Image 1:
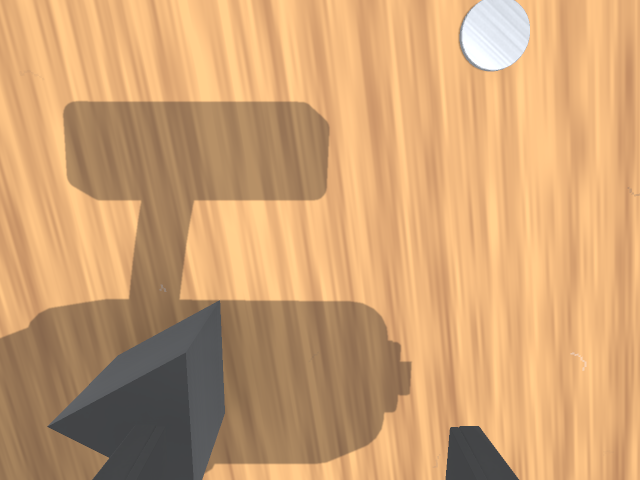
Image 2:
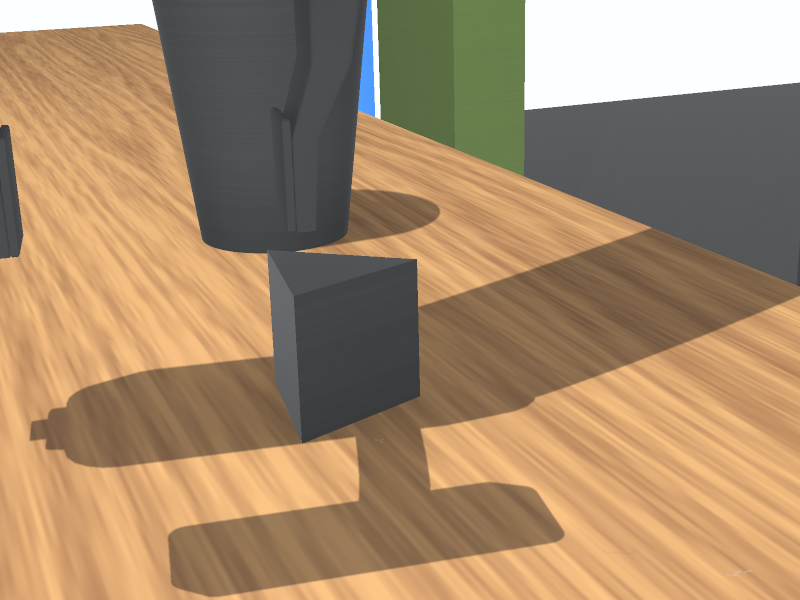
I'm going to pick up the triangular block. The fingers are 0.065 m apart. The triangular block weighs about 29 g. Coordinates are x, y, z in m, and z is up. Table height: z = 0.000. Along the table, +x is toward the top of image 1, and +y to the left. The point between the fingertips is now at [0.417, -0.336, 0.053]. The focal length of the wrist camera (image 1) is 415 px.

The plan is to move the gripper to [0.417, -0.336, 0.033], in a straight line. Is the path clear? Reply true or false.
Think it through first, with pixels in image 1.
Path of the gripper's tip: [308, 463] to [308, 412]
Height above the table: 0.053 m to 0.033 m
After 0.014 m, a finger hits the triangular block at [177, 394].
Answer: false
